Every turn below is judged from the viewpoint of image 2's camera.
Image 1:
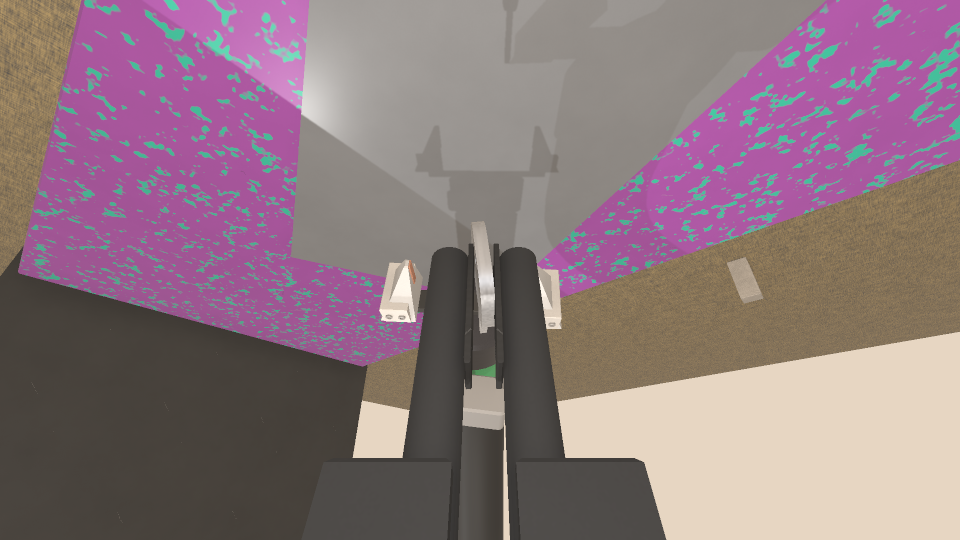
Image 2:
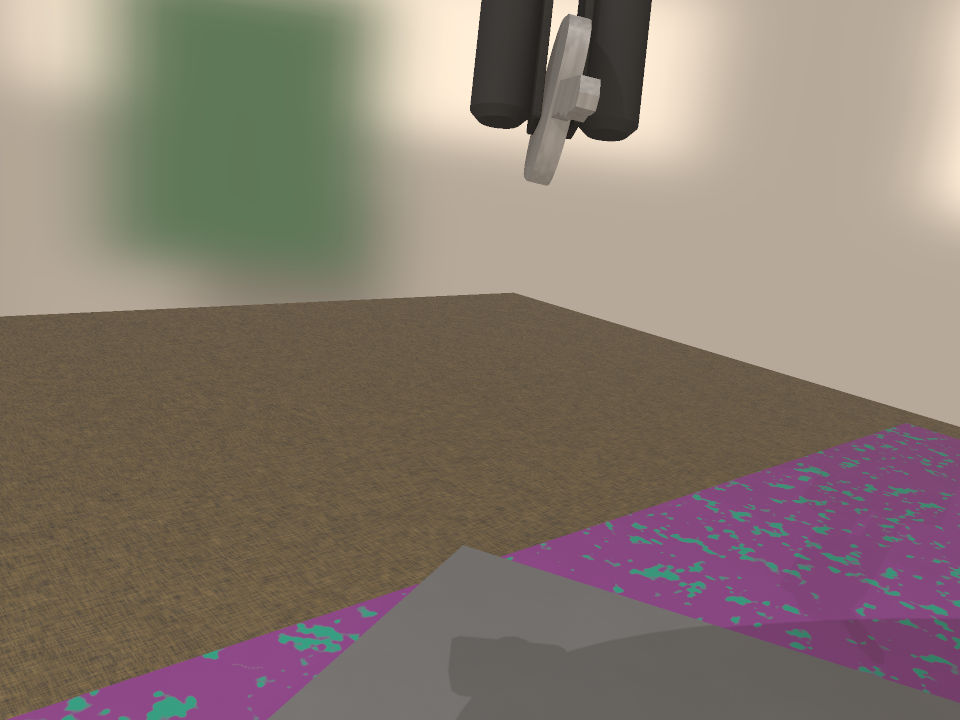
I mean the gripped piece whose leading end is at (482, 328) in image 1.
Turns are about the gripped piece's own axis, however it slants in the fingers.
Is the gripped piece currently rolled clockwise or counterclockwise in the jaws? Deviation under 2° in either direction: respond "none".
Clockwise
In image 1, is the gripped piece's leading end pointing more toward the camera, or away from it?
Away
